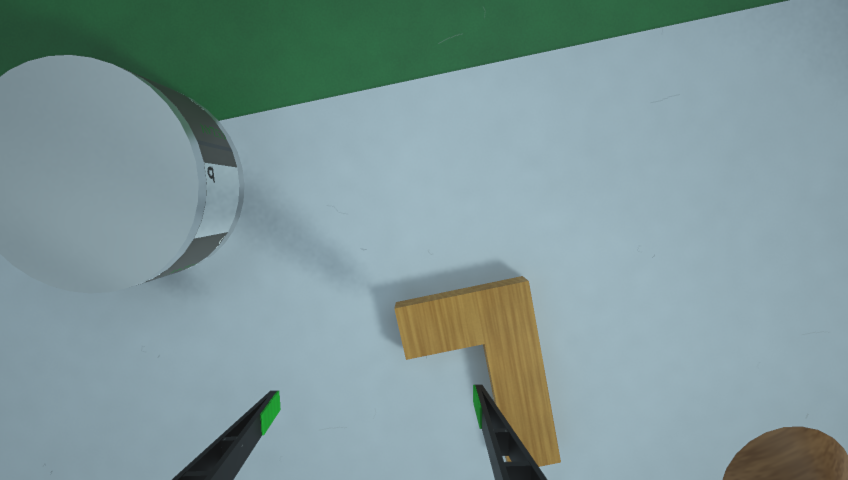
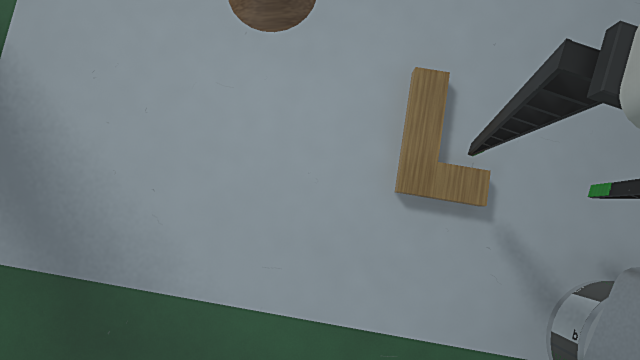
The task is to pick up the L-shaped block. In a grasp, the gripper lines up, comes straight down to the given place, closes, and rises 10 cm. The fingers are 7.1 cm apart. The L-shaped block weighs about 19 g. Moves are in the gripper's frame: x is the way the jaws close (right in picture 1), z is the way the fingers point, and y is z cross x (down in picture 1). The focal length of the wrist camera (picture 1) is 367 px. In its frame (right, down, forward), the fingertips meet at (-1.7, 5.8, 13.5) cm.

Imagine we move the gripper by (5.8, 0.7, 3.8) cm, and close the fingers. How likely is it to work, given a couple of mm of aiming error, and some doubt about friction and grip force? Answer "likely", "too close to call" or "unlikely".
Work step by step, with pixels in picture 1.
Open fingertips: (434, 366) and (584, 361)
Their height above the table: 0.5 cm
Way in: clear.
The fingers overlap it by 0.5 cm from their tips.
Width at the pads: 2.5 cm
Once gripped, the pads press on it about 10° from head-on.
Weight: about 19 g
Center of mass: (494, 359), 1.0 cm horizontally from the middle of where it's gripped
The pads can hold that.
Answer: likely

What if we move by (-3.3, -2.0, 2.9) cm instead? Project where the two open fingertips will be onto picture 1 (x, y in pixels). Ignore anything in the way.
(226, 322) and (388, 318)

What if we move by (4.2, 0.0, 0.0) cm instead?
(395, 396) and (587, 390)
